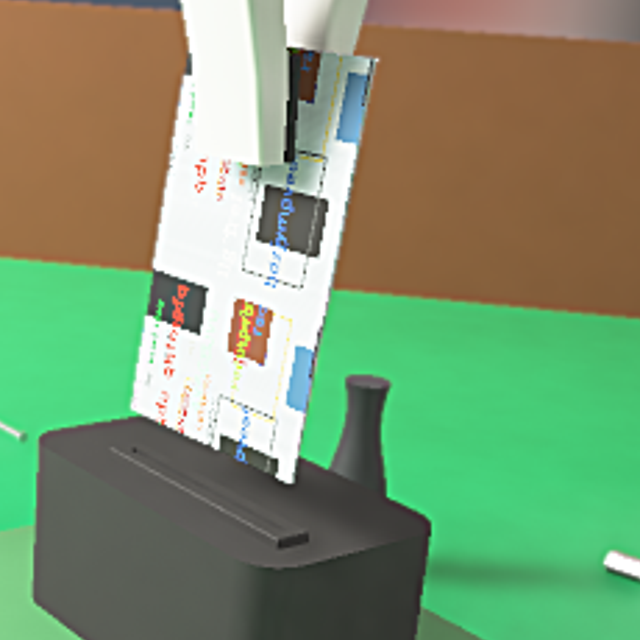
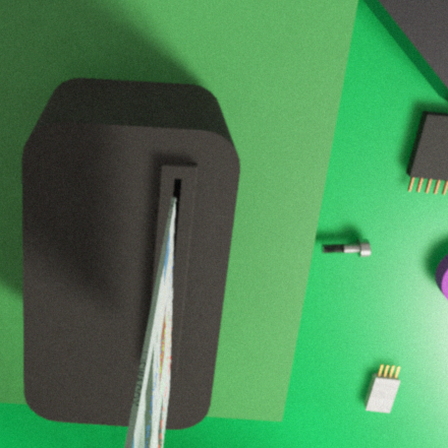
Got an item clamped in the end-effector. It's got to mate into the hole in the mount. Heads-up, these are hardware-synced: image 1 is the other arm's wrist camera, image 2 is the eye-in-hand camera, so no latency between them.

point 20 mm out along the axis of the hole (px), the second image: (172, 324)
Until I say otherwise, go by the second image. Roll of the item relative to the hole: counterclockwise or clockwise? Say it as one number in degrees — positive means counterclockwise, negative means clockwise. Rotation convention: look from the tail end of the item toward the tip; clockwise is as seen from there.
3
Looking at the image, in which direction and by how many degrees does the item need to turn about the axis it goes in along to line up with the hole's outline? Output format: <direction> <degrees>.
clockwise 3
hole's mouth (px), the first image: (203, 486)
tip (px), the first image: (207, 444)
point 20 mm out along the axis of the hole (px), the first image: (210, 401)
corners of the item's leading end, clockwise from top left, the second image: (171, 202), (175, 202), (169, 383), (166, 383)
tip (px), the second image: (170, 298)
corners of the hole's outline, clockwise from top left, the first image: (131, 450), (137, 449), (285, 528), (278, 529)
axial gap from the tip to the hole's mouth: 10.1 mm
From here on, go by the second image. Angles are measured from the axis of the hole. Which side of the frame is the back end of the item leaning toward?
Left
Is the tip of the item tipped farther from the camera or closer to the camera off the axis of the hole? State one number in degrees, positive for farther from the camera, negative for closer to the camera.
1
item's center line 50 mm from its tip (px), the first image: (246, 219)
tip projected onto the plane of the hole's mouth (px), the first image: (203, 486)
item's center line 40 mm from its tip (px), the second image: (153, 422)
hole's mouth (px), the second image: (169, 275)
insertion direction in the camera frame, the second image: [0.04, -0.35, 0.94]
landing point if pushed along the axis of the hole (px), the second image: (169, 275)
